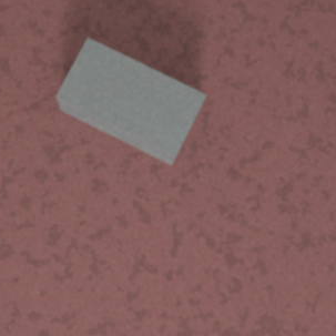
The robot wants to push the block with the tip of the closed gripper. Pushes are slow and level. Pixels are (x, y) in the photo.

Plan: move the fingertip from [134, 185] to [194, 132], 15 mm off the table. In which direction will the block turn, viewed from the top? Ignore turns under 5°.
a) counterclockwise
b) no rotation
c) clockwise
a
